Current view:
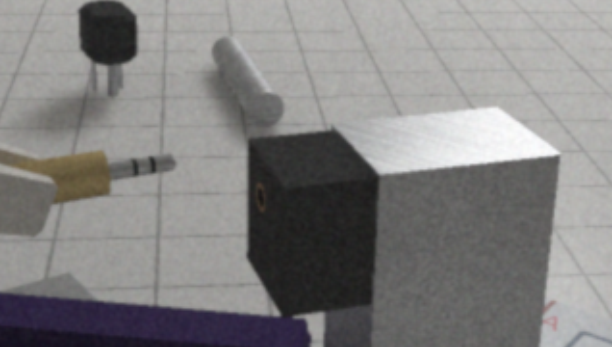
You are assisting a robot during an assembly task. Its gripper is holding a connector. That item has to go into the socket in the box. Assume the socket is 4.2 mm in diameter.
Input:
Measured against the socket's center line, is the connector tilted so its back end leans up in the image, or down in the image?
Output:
down

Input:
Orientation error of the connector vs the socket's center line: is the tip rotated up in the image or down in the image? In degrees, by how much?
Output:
3° up

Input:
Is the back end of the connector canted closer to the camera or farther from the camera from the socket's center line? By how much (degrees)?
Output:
4° closer

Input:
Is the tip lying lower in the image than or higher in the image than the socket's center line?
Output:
higher

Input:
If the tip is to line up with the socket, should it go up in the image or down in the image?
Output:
down

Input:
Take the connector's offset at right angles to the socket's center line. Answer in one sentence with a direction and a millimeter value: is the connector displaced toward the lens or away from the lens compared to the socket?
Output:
It is displaced 4 mm toward the lens.

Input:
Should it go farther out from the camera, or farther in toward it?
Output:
Farther out from the camera, 4 mm.
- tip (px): [174, 161]
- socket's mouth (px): [260, 197]
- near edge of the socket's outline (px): [263, 197]
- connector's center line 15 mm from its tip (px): [99, 173]
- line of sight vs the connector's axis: 75°
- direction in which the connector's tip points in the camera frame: [0.91, -0.13, 0.39]
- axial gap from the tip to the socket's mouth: 18 mm
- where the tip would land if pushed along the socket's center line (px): [261, 152]
